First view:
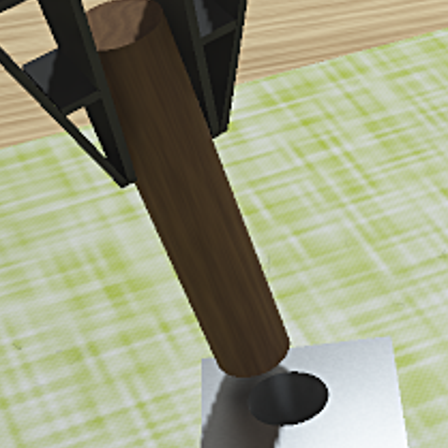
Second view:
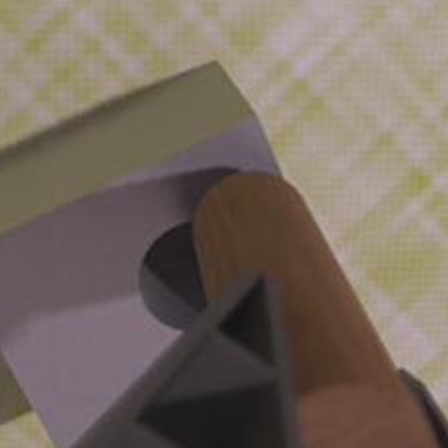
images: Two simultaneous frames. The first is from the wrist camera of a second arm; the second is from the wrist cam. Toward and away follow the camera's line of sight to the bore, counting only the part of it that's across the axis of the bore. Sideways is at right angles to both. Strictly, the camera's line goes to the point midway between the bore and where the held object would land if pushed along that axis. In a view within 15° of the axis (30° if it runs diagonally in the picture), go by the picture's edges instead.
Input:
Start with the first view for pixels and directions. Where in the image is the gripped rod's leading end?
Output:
(253, 350)

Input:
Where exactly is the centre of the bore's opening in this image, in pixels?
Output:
(288, 398)

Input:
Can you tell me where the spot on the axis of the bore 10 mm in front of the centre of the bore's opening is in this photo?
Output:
(280, 360)

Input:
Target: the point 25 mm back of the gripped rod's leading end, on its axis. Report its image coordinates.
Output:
(212, 254)

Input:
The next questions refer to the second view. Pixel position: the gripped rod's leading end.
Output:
(252, 228)

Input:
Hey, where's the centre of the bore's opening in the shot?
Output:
(198, 277)

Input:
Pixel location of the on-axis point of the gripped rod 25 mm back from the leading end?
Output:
(275, 289)

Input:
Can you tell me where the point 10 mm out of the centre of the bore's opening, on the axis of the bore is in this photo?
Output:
(212, 307)

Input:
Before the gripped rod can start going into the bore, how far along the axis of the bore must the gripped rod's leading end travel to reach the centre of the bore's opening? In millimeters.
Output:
6.1 mm

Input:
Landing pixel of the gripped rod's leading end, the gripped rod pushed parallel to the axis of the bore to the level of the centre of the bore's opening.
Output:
(242, 212)

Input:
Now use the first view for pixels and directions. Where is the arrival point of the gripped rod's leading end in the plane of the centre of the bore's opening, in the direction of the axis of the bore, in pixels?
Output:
(258, 373)

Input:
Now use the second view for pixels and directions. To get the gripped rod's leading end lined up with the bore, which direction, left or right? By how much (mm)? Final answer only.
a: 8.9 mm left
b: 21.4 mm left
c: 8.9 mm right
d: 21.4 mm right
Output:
a

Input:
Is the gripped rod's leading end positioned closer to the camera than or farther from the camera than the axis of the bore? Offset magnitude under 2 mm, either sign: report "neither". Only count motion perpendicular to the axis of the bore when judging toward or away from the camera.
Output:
Closer

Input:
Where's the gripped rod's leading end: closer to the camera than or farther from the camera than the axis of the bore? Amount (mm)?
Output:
5.4 mm closer

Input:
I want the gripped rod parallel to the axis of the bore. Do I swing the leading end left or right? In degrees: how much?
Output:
3.0 degrees left

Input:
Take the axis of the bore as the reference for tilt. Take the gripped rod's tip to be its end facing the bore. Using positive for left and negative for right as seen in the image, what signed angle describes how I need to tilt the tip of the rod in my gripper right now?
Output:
3.0°

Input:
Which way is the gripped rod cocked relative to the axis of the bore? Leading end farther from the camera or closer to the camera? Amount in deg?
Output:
7.2 degrees farther

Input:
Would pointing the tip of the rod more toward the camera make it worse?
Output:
No
